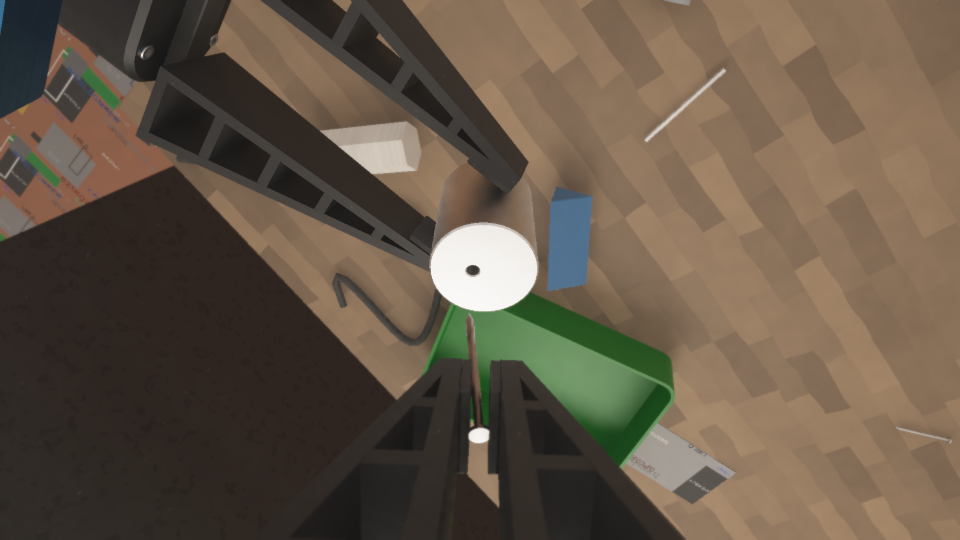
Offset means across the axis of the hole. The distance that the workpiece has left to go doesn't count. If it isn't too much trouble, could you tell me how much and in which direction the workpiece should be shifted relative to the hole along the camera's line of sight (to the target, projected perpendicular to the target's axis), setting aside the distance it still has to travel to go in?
7.7 mm away from the camera
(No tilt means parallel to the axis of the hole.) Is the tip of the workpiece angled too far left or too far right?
Too far left
